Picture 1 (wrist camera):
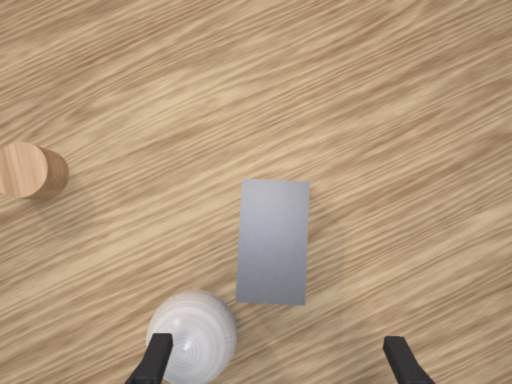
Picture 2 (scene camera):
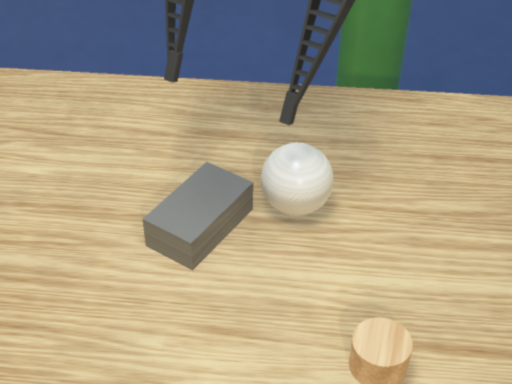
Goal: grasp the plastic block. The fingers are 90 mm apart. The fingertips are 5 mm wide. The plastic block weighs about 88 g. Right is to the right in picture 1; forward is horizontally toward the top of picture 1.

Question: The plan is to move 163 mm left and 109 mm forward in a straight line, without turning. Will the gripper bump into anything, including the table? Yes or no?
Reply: No
